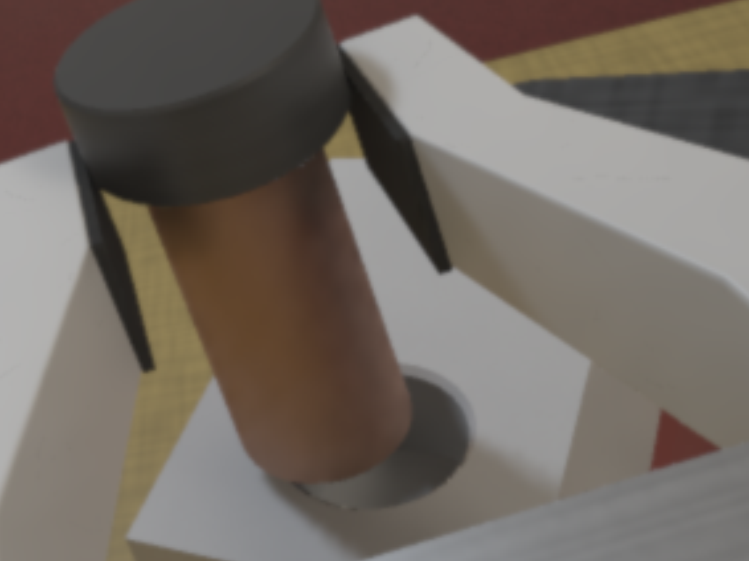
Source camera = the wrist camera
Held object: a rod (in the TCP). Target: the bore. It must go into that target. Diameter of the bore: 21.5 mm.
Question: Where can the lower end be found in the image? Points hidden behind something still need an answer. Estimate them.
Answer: (328,429)
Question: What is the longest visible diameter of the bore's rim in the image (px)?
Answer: 186 px
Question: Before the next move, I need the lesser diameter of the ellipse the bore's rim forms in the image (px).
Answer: 133 px
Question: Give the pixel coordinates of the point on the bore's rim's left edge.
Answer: (284,455)
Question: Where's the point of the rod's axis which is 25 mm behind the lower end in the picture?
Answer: (265,260)
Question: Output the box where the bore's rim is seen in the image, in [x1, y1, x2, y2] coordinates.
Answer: [282, 367, 467, 502]
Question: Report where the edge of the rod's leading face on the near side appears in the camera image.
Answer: (345,479)
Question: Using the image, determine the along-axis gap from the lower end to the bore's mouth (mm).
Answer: 1.2 mm
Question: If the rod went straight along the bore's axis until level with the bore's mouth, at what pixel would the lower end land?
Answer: (330,437)
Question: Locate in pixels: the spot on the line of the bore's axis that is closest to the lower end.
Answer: (369,423)
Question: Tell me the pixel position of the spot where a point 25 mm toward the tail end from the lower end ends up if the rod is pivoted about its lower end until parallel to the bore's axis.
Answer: (265,259)
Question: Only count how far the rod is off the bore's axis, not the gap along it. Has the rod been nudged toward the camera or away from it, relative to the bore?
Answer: Away from it
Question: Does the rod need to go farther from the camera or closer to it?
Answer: Closer to the camera, by 0.8 mm.
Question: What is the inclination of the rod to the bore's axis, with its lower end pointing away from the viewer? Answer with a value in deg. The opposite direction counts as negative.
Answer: 0.3
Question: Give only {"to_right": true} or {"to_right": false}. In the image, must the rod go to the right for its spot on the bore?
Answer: {"to_right": true}
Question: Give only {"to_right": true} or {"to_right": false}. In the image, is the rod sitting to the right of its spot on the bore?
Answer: {"to_right": false}
